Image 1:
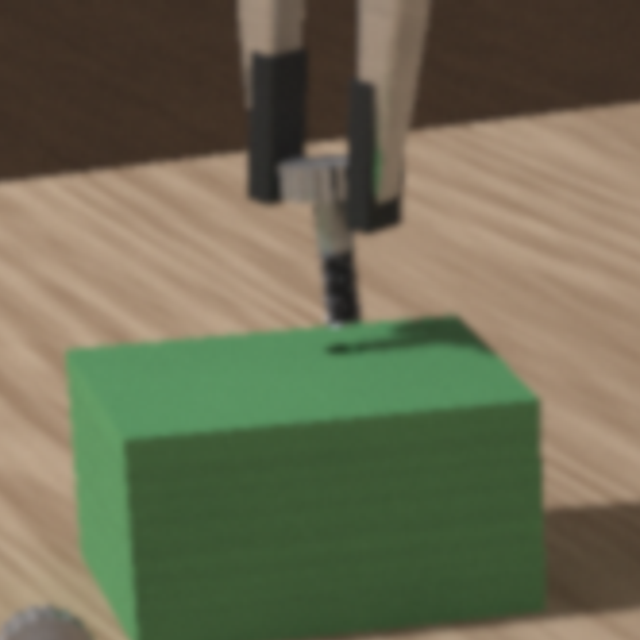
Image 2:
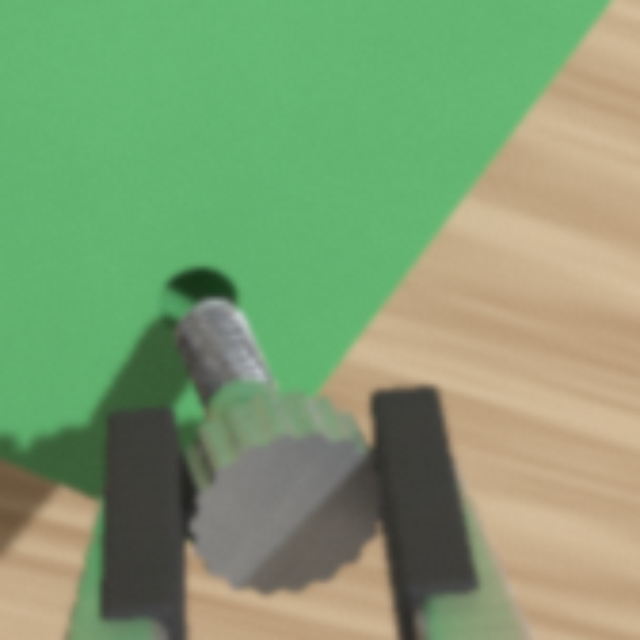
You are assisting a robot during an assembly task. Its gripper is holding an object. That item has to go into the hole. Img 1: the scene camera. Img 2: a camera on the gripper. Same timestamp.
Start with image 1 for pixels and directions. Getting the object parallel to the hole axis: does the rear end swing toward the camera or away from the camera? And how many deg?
toward, 6.2°
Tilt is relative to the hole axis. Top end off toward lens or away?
away
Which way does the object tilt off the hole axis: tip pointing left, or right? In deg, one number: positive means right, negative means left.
+3.7
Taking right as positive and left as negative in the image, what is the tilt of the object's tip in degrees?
3.7°
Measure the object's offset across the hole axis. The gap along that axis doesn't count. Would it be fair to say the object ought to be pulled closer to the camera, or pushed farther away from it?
pulled
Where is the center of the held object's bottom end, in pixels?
(344, 323)
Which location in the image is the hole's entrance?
(346, 349)
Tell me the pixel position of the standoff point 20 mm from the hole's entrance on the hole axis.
(340, 219)
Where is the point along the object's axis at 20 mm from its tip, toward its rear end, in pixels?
(330, 191)
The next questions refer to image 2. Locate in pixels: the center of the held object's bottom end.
(210, 330)
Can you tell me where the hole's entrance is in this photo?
(198, 302)
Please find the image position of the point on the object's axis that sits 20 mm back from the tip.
(273, 478)
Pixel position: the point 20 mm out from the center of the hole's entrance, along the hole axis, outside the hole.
(226, 440)
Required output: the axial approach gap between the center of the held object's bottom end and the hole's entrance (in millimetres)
4 mm
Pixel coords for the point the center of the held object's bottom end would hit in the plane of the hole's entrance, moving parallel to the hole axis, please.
(205, 307)
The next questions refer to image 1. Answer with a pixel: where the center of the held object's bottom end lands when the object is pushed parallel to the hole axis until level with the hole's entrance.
(345, 347)
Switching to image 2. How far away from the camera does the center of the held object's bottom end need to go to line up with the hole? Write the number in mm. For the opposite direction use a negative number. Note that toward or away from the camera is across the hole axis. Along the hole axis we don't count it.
-1
